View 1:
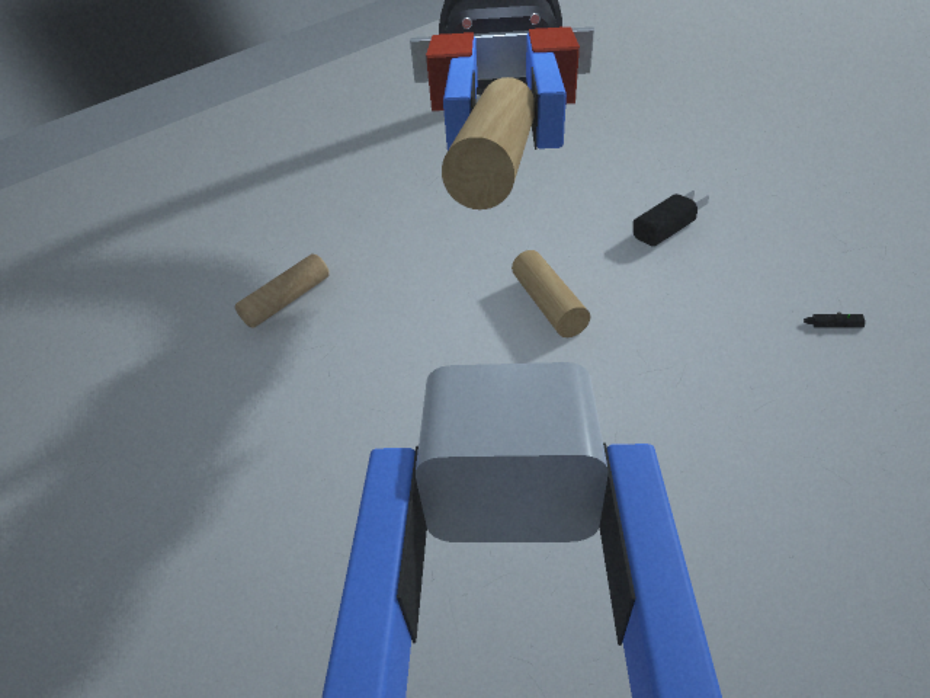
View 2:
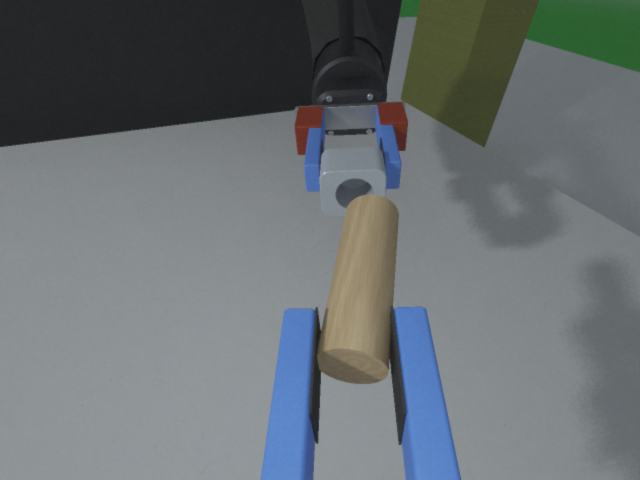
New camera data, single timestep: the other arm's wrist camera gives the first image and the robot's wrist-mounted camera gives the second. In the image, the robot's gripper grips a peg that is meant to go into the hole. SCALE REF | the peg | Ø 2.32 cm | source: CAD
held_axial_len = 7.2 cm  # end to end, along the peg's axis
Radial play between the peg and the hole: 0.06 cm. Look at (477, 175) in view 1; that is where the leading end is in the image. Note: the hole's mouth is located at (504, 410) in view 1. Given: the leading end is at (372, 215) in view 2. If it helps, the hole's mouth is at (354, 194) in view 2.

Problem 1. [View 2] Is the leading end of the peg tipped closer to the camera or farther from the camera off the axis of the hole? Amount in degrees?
closer, 3°
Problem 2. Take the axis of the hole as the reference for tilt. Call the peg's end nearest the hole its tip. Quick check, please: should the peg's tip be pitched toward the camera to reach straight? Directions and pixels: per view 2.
No
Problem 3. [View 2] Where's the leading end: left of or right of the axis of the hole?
right
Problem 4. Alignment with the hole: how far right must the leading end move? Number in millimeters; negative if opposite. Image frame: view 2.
-8.4
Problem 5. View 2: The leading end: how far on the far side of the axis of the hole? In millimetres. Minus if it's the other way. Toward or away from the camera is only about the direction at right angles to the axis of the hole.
-35.2
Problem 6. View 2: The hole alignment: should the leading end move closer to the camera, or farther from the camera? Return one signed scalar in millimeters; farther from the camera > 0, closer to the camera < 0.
35.2
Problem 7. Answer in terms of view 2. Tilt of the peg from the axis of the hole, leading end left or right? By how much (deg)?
right, 9°
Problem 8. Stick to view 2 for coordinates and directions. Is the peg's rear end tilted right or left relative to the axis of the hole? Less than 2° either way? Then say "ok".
left
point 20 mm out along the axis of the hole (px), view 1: (503, 358)
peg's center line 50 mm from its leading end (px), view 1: (499, 124)
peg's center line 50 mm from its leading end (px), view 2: (359, 309)
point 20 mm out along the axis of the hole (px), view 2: (355, 214)
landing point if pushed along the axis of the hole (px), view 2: (365, 143)
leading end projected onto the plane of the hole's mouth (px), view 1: (472, 304)
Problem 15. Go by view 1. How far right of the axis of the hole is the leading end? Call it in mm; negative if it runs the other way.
-7.9
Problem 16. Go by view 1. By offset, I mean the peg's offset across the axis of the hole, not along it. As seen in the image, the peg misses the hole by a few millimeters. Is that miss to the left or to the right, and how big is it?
To the left, 7.9 mm
